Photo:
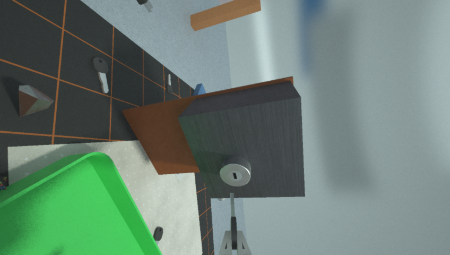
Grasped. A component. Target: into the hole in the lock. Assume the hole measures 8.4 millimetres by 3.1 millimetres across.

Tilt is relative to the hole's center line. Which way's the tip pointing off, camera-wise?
Away from the camera.
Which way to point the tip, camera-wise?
Toward the camera.
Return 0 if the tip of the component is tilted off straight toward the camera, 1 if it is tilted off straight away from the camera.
1
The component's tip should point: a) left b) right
b
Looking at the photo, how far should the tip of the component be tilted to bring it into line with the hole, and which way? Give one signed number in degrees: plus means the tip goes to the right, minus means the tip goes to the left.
9°
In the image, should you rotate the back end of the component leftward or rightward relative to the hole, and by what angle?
Leftward, 9°
